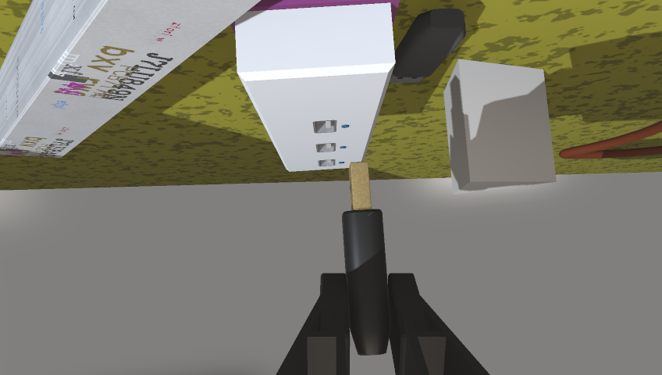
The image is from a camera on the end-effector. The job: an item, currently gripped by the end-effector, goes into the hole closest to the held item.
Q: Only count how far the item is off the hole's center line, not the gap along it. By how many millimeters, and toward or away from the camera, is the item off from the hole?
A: 2 mm toward the camera.
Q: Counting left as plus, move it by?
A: 8 mm
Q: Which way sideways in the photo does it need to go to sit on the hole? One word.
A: left
